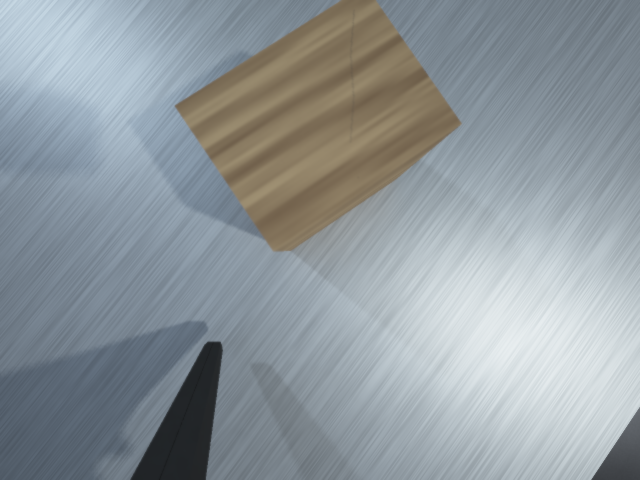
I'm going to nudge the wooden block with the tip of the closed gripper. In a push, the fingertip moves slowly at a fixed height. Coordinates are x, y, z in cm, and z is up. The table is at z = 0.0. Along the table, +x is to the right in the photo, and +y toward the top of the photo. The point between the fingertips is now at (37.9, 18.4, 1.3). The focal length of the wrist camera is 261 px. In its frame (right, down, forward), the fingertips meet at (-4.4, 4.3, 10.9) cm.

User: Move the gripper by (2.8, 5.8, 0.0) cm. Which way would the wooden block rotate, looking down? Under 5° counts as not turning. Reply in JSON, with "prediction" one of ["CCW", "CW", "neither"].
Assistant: {"prediction": "neither"}

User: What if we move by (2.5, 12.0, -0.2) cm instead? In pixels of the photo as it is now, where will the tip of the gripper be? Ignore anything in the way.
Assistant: (276, 67)
